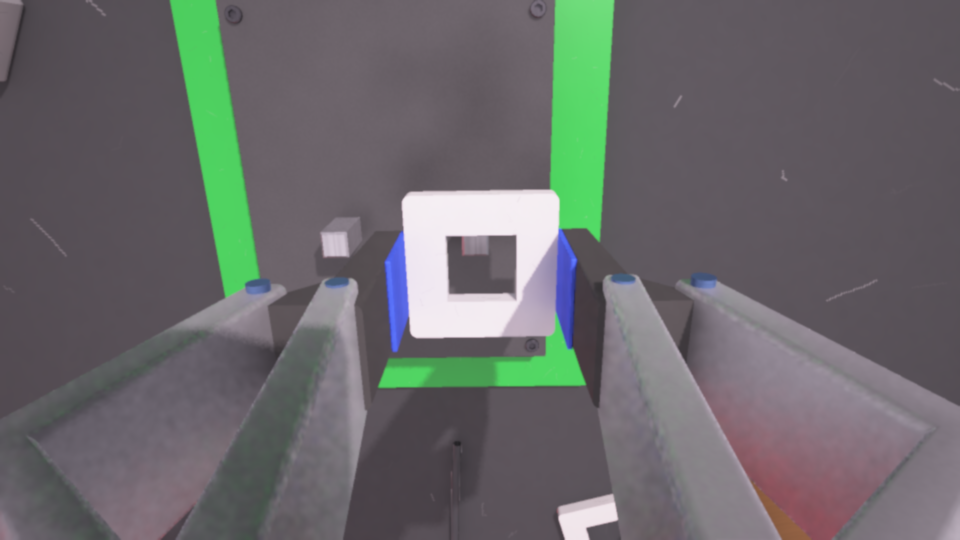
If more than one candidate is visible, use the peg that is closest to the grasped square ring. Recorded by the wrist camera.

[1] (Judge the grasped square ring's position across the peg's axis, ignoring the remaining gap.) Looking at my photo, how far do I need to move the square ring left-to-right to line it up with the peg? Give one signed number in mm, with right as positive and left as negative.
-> -2.1 mm
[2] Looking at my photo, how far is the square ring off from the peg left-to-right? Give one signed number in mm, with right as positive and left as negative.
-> +2.1 mm
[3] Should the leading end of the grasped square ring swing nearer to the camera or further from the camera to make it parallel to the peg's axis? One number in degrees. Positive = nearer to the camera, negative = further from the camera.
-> 0
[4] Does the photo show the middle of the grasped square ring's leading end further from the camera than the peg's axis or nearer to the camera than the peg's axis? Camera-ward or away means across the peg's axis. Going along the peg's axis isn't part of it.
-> nearer
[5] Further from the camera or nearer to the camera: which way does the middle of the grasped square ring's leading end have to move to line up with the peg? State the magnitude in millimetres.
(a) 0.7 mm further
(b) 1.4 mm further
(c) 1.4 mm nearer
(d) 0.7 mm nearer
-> b
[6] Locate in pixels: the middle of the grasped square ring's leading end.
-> (481, 262)
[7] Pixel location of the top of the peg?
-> (475, 243)
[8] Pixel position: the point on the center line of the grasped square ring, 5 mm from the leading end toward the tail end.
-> (481, 268)
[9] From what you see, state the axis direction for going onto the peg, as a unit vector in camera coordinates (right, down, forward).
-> [0.01, -0.33, 0.94]
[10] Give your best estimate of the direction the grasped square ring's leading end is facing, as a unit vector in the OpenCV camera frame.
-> [0.01, -0.34, 0.94]
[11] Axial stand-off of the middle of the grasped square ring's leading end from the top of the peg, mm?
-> 23.0 mm
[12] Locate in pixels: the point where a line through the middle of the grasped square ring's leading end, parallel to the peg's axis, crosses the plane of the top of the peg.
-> (481, 239)
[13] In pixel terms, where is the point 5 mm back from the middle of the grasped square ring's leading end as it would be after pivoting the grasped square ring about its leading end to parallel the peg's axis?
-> (481, 268)
